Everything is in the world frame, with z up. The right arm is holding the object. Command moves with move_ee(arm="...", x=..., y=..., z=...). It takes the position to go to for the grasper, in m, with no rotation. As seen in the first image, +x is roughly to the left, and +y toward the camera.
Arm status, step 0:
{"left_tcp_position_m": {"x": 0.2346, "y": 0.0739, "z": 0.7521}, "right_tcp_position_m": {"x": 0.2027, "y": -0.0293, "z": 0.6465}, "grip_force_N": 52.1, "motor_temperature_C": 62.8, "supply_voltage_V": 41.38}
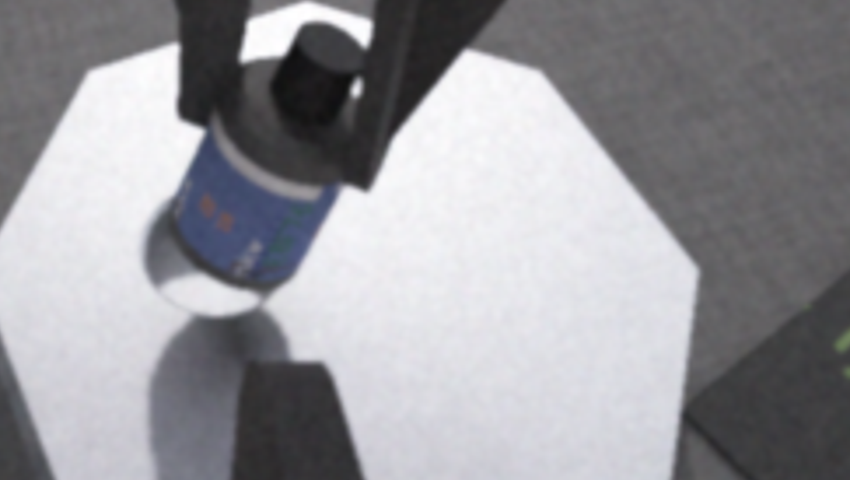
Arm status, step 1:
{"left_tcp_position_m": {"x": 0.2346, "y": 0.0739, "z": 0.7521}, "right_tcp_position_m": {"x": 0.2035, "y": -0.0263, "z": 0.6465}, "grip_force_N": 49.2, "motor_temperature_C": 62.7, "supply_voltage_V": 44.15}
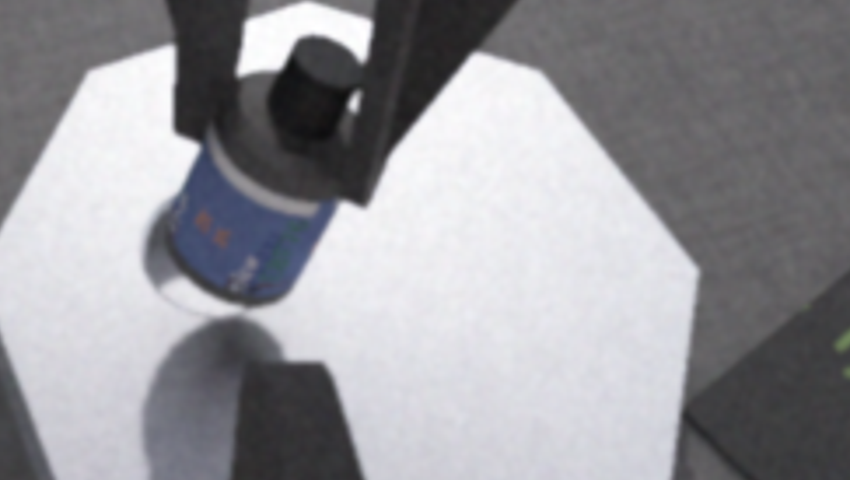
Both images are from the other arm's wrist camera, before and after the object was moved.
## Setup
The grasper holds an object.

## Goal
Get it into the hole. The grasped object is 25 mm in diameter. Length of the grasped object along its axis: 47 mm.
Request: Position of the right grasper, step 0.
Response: {"x": 0.2027, "y": -0.0293, "z": 0.6465}
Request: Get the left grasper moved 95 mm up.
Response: move_ee(arm="left", x=0.2346, y=0.0739, z=0.8471)
